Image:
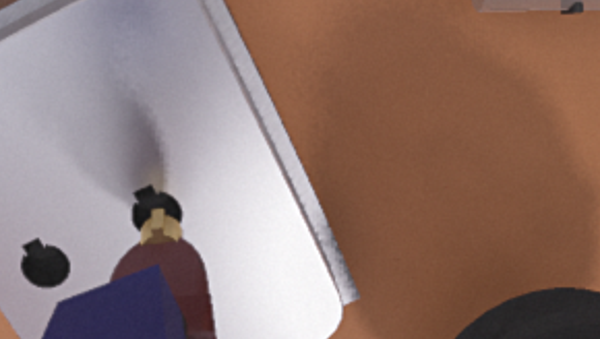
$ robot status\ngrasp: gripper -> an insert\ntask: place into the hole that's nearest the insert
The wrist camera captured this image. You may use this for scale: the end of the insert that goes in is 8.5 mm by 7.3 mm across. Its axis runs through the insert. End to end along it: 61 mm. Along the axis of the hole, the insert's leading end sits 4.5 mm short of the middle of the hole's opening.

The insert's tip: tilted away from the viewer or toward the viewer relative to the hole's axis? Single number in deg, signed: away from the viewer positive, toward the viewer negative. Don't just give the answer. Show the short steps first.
If it were straight, the insert would be seen about 26° from end-on
It's seen about 23° from end-on
Its rear end leans 26 - 23 = 3° toward the viewer, so its tip points away from the viewer
=> 3
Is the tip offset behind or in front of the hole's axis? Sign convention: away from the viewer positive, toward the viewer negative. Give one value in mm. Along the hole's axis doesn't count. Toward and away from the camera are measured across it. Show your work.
Tip at x=162, y=234, hole at x=156, y=215
Gap along the axis ≈ 4.5 mm
Pushed straight in, it lands at x=162, y=222
Its miss has a component of 7.9 px away from the viewer
Scale that way ≈ 5.14 px/mm
Offset = 7.9 / 5.14 = 1.5 mm
=> 1.5
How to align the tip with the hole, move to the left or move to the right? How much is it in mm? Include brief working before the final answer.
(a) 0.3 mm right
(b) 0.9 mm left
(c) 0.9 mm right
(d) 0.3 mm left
Tip at x=162, y=234, hole at x=156, y=215
Gap along the axis ≈ 4.5 mm
Pushed straight in, it lands at x=162, y=222
Its miss has a component of 5.0 px to the right
Scale that way ≈ 5.7 px/mm
Offset = 5.0 / 5.7 = 0.9 mm
=> b
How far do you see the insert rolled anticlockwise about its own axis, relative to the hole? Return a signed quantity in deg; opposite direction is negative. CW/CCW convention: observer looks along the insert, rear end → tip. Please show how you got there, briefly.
Across its tip, its midline runs from x=141, y=236 to x=183, y=231
Matched to the hole, that would run from x=143, y=242 to x=181, y=225
So it's rolled about 19° clockwise
=> -19
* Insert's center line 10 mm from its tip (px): x=160, y=258
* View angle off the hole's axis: 25°
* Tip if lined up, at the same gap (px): x=156, y=226
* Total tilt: 3°
